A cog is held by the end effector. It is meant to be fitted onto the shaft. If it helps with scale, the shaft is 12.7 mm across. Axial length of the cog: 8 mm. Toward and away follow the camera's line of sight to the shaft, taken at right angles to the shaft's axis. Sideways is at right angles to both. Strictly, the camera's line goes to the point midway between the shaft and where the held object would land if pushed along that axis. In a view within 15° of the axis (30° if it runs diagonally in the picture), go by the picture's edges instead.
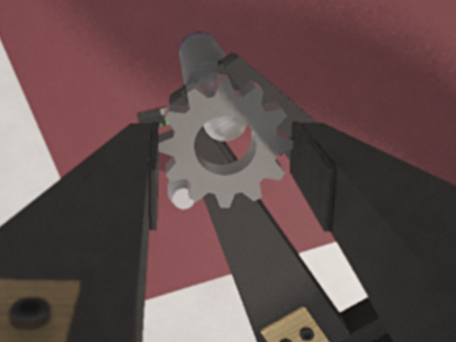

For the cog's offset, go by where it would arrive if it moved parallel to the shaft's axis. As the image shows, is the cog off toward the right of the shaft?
No
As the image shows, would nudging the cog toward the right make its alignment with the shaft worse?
No
